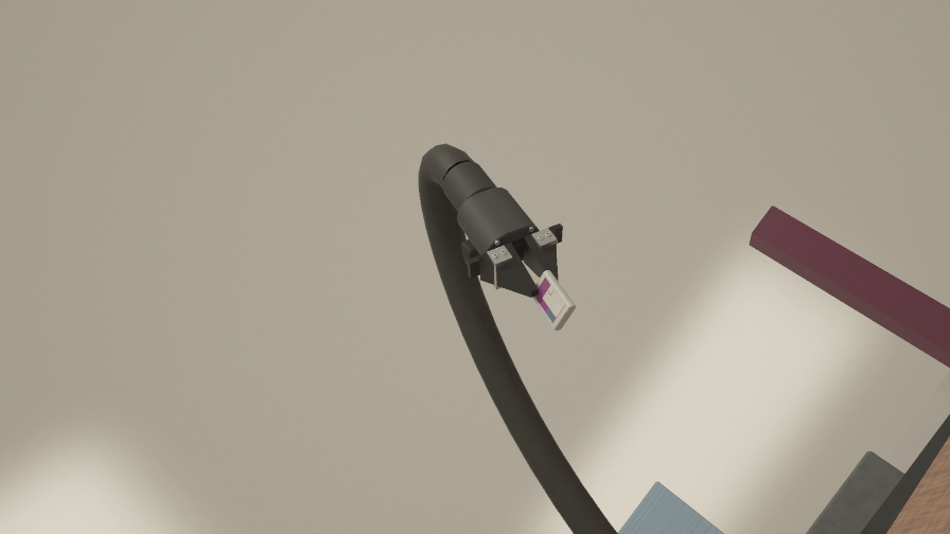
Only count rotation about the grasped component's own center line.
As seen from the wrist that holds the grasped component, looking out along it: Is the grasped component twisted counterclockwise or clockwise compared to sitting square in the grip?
Counterclockwise
